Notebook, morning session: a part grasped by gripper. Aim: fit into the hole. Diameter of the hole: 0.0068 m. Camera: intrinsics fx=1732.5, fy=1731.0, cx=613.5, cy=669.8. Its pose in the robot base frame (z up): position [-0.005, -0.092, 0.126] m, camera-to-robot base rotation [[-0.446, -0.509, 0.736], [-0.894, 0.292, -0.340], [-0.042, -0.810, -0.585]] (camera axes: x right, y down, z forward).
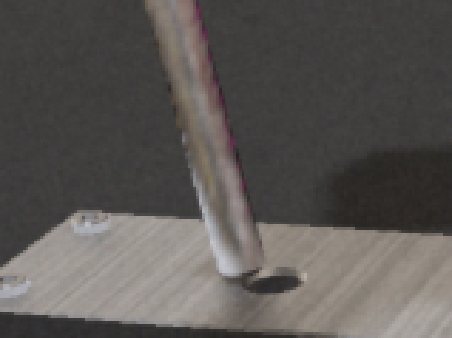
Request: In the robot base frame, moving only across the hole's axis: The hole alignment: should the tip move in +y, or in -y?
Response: -y
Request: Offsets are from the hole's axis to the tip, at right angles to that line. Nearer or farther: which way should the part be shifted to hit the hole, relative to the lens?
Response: Nearer
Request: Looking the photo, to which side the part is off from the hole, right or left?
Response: Left
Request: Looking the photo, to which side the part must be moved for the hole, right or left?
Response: Right
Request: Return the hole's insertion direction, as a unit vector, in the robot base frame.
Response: [0.00, 0.00, -1.00]
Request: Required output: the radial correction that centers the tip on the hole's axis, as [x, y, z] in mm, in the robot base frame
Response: [-3.6, -2.7, 0.0]
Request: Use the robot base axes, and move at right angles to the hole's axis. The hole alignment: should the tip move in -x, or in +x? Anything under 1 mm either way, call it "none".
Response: -x
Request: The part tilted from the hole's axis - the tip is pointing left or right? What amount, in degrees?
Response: Right, 5°
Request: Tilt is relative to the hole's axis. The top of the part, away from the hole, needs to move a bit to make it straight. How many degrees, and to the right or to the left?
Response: 5° to the right
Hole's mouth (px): (274, 280)
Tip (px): (244, 272)
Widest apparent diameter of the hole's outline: 55 px
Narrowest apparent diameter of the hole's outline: 21 px
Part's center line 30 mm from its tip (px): (177, 27)
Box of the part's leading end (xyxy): [227, 266, 261, 278]
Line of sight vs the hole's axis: 68°
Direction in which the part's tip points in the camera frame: [0.15, 0.84, 0.52]
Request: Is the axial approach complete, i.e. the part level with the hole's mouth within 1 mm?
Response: Yes
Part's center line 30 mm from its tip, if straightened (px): (201, 28)
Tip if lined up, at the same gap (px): (273, 277)
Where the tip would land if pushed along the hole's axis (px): (244, 275)
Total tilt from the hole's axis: 7°
